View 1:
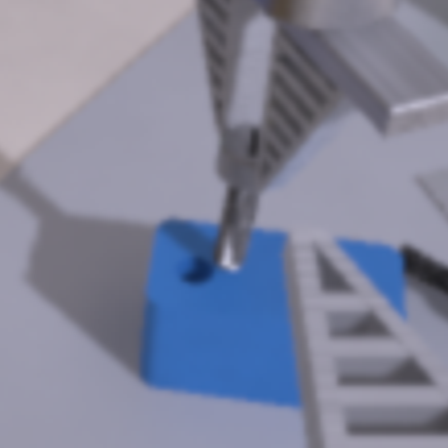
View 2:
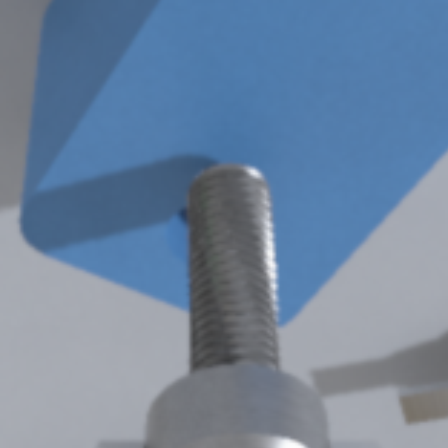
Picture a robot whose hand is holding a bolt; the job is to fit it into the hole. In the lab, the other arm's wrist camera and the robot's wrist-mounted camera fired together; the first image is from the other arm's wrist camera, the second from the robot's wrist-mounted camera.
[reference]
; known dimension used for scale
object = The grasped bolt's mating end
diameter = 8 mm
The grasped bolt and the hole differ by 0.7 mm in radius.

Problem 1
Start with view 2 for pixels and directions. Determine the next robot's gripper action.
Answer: Tilt the bolt's back end 2 deg away from the camera, pivoting on its tip. Move the bolt 1.5 mm left and 8.2 mm away from the camera. Then guide it straight in.
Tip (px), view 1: (228, 259)
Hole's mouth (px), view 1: (194, 270)
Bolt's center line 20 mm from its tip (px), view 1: (242, 198)
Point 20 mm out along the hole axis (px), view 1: (202, 209)
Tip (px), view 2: (228, 192)
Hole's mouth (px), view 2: (213, 236)
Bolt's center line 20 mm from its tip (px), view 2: (234, 348)
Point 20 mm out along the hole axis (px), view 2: (211, 392)
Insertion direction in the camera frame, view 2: [0.00, -0.81, 0.58]
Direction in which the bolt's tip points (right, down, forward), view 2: [-0.03, -0.79, 0.61]
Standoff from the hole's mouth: 2.4 mm
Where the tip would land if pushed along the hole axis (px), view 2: (229, 175)
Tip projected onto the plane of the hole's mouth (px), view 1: (227, 266)

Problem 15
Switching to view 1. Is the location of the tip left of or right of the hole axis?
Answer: Right

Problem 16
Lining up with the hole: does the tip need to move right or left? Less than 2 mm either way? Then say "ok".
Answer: Left
